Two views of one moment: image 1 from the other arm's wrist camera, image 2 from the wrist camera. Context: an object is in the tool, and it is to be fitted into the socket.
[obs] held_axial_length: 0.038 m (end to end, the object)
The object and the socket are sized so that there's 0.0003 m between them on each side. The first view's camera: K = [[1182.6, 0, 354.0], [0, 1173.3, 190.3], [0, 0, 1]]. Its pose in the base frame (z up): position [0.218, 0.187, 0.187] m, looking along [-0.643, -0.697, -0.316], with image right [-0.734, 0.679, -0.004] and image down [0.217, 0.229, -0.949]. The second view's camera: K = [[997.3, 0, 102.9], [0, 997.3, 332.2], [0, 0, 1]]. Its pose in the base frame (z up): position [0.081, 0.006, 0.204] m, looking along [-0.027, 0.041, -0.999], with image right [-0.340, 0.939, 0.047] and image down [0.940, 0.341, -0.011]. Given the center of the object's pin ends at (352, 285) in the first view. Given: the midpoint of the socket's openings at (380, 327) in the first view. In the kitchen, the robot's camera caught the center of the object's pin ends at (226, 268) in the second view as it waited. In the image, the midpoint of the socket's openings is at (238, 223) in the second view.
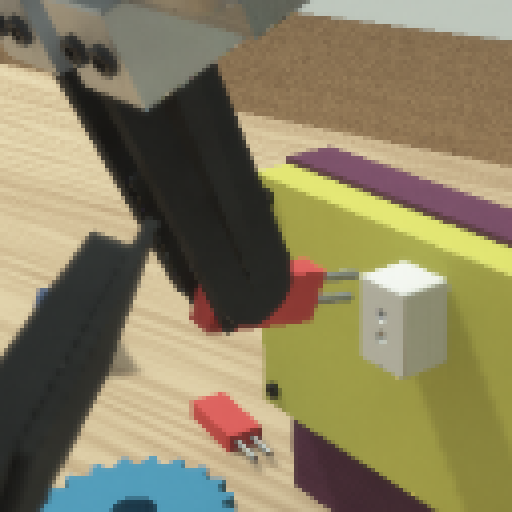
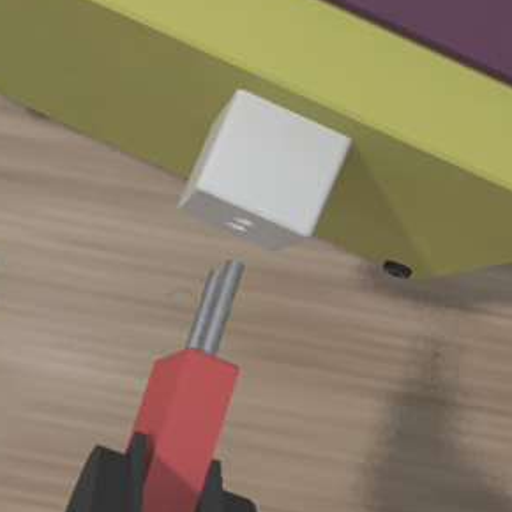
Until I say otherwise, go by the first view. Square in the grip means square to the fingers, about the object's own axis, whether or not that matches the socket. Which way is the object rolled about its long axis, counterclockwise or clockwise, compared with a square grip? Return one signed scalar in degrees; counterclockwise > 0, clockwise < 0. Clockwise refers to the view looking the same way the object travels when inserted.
-7

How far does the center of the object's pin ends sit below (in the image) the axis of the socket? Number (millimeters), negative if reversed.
-10.1

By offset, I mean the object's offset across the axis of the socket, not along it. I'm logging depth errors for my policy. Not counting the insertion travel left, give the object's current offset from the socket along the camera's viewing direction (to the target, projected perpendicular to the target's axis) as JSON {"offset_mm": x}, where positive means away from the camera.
{"offset_mm": -5.3}

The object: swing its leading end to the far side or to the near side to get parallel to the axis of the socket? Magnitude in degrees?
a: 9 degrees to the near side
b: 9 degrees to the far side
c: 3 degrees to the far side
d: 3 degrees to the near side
a

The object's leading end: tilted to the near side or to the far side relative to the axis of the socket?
Far side

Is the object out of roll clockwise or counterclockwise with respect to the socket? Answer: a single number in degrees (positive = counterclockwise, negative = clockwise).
-9

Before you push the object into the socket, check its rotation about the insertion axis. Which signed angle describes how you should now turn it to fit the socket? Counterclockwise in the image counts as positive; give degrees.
+9°
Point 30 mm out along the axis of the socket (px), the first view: (264, 368)
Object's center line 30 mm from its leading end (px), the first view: (237, 297)
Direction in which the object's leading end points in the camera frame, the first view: [0.72, -0.02, 0.70]
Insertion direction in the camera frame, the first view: [0.78, -0.20, 0.60]
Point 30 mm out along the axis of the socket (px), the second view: (142, 444)
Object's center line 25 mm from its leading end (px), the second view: (158, 478)
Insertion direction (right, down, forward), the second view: [0.40, -0.92, 0.03]
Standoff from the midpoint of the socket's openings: 7.3 mm
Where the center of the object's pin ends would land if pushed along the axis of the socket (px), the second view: (252, 209)
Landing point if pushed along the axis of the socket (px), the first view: (379, 277)

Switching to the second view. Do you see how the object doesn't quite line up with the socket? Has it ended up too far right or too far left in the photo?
It's ended up too far right.

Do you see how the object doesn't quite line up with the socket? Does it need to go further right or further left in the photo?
It needs to go further left.
